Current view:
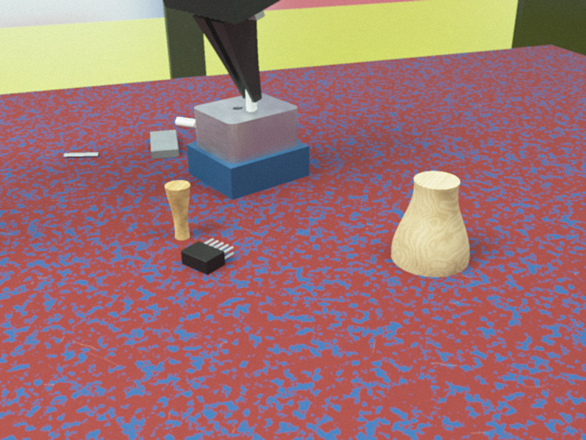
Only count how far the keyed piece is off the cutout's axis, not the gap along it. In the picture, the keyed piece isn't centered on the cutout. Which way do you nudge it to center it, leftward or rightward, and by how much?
Leftward, 12.4 mm
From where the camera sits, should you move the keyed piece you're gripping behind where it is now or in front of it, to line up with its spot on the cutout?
Behind
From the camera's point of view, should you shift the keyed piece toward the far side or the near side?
The far side
